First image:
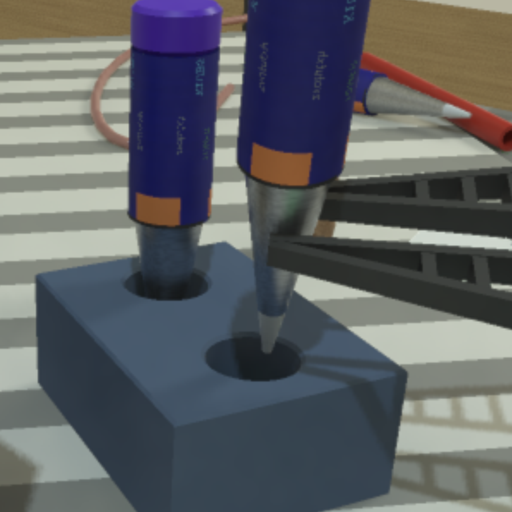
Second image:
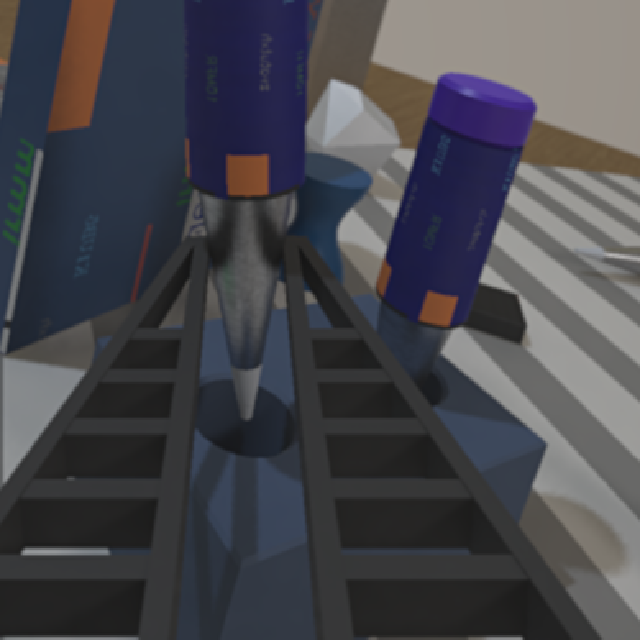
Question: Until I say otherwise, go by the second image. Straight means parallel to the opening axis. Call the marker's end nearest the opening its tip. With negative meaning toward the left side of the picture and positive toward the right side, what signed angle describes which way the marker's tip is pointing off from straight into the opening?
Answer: +13°
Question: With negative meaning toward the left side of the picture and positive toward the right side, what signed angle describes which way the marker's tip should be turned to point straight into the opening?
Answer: -13°
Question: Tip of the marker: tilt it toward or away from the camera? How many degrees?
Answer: Toward, 4°
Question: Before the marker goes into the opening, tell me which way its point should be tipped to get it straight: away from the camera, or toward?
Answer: Toward
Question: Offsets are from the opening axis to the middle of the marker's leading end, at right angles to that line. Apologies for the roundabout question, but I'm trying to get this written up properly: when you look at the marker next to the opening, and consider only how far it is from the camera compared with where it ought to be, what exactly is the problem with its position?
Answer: It's too close to the camera
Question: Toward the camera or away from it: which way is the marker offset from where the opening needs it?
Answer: Toward
